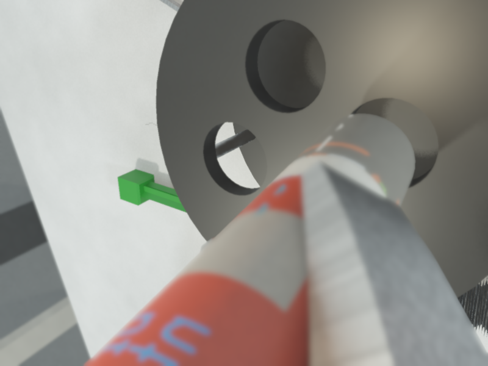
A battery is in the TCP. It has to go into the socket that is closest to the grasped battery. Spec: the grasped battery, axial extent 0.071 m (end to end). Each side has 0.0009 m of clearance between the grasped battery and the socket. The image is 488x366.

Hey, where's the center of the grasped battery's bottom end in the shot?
[364, 160]
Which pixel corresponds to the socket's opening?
[386, 146]
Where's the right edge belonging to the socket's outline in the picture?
[437, 154]
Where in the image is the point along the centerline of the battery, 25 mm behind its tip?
[326, 215]
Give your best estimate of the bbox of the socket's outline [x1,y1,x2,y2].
[340, 97, 438, 190]
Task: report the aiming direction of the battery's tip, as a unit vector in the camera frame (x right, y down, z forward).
[0.47, -0.43, 0.77]
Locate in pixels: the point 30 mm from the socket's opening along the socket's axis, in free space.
[341, 192]
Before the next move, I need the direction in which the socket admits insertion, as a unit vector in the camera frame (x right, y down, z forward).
[0.52, -0.36, 0.78]
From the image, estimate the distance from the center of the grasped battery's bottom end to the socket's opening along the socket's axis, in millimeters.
11.5
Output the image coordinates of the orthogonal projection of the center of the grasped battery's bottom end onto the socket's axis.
[371, 161]
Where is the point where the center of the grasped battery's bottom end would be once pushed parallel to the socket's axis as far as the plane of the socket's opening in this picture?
[379, 145]
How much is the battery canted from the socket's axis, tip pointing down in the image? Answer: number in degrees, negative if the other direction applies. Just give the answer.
-4
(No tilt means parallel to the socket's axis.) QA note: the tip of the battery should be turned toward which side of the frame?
Right
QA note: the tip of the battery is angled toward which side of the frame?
Left
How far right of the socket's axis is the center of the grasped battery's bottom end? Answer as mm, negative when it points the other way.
-1.7
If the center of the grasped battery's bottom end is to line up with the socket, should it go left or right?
Right
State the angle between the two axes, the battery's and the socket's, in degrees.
5
